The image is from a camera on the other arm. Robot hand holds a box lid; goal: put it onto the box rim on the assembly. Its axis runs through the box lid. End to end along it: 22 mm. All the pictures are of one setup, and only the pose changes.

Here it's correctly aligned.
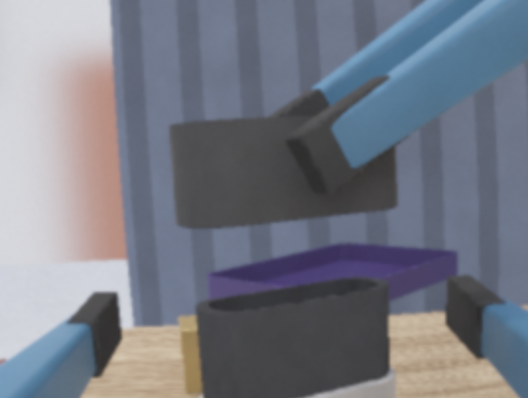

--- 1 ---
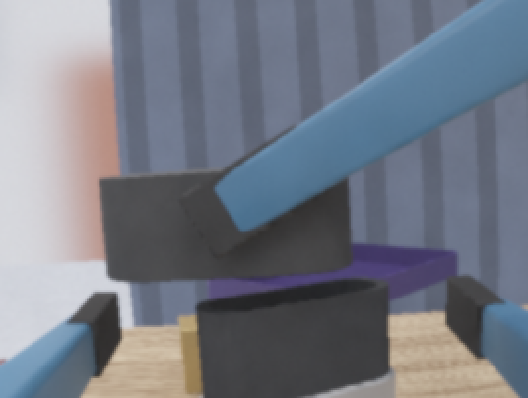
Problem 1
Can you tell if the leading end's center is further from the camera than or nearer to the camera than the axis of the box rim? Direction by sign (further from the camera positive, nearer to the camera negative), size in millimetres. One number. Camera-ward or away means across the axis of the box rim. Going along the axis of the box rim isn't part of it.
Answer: -7.6
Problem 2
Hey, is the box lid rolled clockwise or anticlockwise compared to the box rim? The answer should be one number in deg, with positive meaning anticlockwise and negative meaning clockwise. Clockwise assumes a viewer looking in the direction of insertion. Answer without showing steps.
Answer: -28
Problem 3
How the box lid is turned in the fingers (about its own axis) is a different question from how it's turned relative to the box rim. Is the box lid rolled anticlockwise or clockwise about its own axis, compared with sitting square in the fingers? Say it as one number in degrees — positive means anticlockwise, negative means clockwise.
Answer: 0

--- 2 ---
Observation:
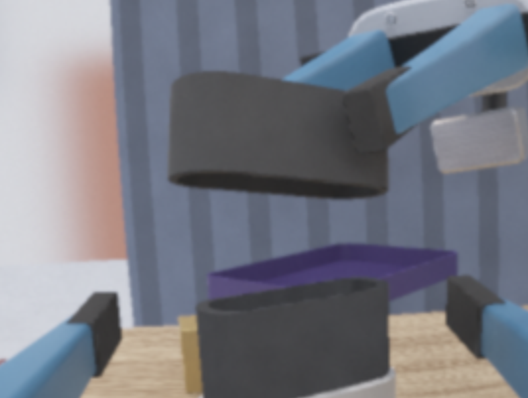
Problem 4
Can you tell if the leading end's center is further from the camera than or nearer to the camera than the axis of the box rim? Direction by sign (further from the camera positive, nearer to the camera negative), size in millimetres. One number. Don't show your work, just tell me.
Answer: +2.4
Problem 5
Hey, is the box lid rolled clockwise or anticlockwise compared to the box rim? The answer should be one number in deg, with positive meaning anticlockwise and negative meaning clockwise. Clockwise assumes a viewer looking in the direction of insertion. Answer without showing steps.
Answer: -1
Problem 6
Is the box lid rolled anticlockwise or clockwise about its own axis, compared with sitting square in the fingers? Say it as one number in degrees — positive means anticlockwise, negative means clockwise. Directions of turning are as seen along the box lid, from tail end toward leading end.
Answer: -30

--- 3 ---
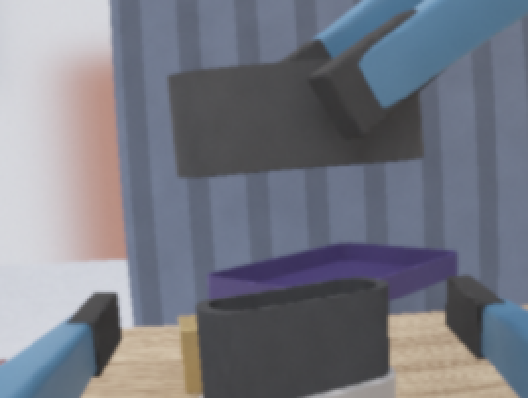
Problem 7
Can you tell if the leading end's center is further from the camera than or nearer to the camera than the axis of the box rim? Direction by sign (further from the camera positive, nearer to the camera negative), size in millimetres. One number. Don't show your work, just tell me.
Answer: -6.1
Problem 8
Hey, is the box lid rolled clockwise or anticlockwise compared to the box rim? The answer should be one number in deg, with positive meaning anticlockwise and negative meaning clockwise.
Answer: -23
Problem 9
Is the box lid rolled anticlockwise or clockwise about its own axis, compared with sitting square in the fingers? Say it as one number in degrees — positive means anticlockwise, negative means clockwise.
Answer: -23

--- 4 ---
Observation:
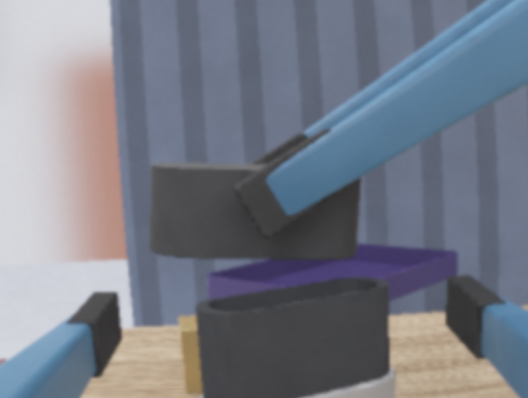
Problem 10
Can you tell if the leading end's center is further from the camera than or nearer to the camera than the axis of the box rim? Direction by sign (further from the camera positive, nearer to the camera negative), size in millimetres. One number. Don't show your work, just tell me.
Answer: +20.5
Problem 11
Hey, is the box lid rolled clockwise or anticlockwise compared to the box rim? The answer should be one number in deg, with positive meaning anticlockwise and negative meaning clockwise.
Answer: -17
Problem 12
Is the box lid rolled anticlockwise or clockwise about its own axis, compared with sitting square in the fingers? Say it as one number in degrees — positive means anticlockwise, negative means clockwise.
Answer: 0
